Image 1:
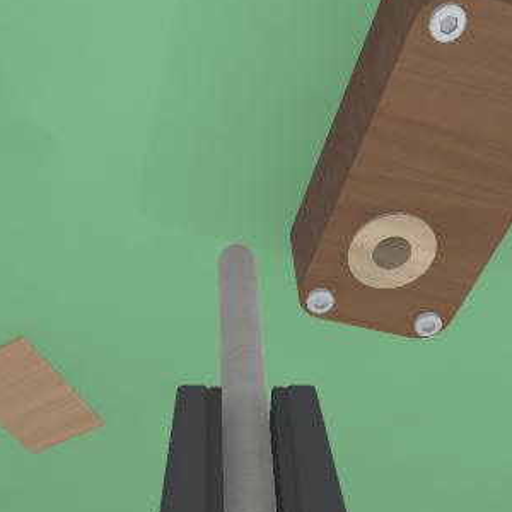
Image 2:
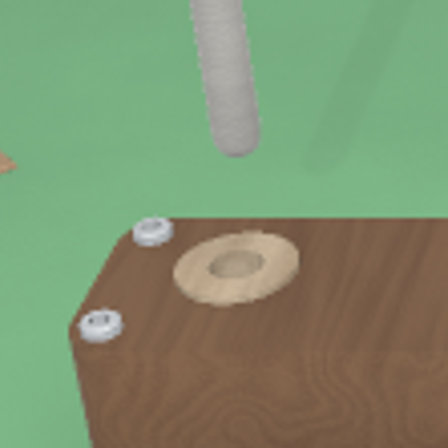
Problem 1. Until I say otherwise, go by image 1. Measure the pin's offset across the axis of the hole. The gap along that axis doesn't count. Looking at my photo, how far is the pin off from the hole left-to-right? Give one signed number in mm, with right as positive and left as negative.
-33 mm

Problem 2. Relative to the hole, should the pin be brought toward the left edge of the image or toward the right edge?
It should be brought toward the right edge.

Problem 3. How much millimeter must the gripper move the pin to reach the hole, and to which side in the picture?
33 mm to the right

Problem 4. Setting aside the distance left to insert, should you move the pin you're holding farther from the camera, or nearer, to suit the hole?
Farther

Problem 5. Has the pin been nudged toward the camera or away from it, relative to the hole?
Toward it

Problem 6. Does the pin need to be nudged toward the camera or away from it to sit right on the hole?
Away from it
